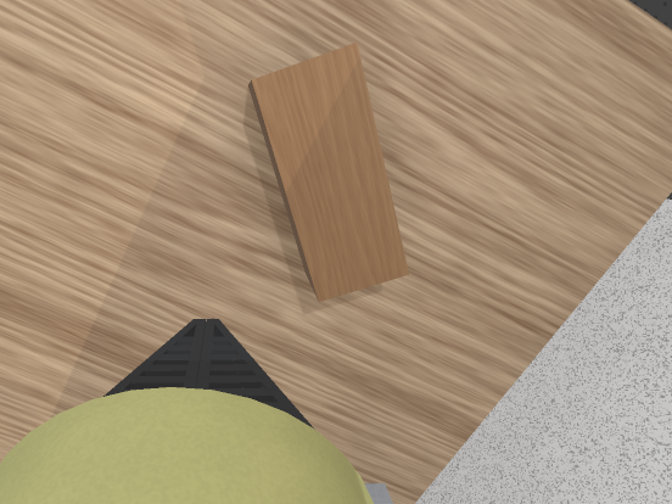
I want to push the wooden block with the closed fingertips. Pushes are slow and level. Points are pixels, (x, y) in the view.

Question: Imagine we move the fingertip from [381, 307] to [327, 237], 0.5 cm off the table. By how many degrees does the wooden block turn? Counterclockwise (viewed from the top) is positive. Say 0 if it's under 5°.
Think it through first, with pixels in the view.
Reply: In the view, it goes mostly up.
The center of mass is at [326, 177]. Projected to the push's height, it's at [320, 173].
The push's line passes left of the center of mass.
Pushing up, left of the center of mass, turns it clockwise.
Answer: -15
